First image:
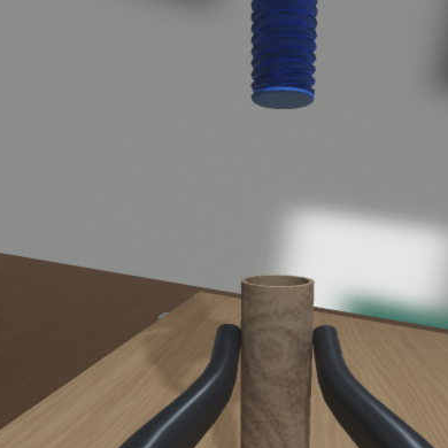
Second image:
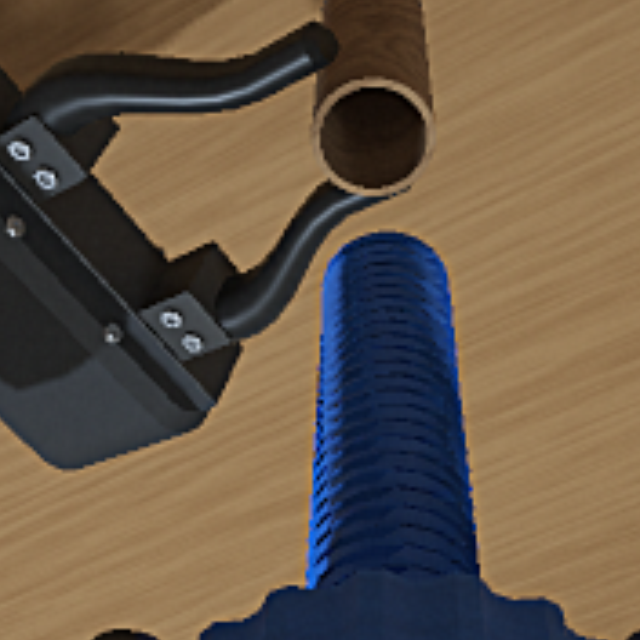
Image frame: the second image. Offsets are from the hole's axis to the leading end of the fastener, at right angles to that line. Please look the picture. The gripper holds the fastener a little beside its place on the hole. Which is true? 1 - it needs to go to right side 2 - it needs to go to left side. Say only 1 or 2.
2
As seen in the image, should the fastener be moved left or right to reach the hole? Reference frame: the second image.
Left
